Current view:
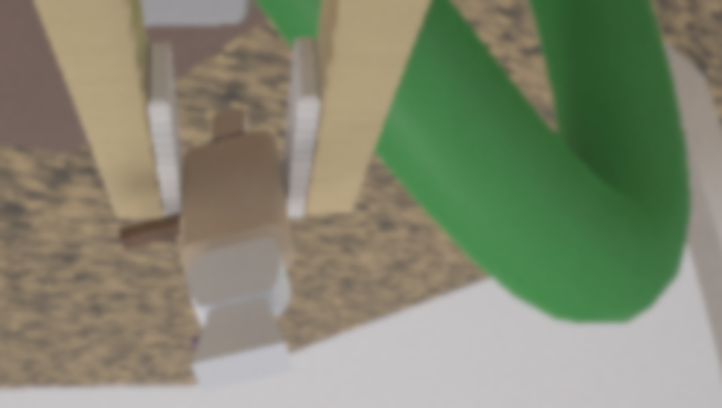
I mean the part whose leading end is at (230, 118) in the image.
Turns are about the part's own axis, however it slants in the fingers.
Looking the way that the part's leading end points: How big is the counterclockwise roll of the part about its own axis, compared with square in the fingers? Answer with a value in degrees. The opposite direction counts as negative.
14

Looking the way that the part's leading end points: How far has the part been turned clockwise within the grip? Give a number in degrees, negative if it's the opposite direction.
-14
